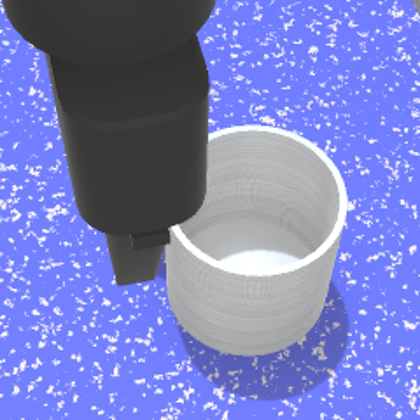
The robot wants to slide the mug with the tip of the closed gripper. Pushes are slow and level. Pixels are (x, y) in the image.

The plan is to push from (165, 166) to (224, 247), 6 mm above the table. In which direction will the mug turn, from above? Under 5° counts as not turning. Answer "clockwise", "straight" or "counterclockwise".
straight
